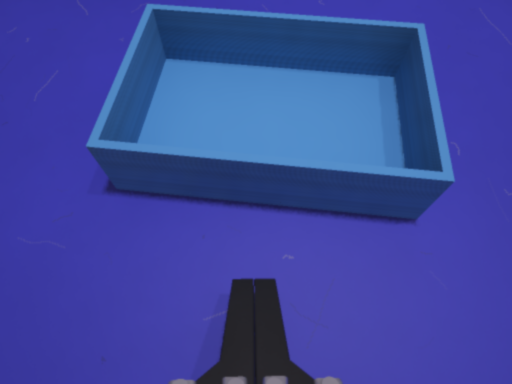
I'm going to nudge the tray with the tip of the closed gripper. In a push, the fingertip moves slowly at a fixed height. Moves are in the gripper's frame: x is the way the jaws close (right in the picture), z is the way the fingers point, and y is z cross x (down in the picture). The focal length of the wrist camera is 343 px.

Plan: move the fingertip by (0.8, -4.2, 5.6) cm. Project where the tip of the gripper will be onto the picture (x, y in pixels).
(268, 152)

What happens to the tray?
It slides along with almost no turn.
